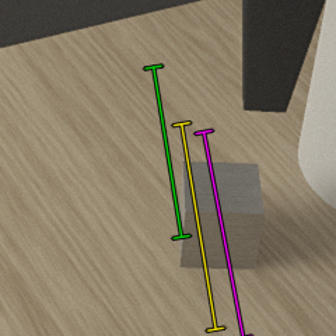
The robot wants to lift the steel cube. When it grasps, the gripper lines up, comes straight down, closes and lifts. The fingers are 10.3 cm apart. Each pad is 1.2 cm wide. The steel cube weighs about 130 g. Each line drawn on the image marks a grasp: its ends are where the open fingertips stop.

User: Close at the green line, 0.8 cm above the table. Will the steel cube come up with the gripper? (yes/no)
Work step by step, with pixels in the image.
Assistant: Open fingertips: [153, 67] and [181, 237]
Way in: a finger hits the steel cube at [200, 206].
Answer: no
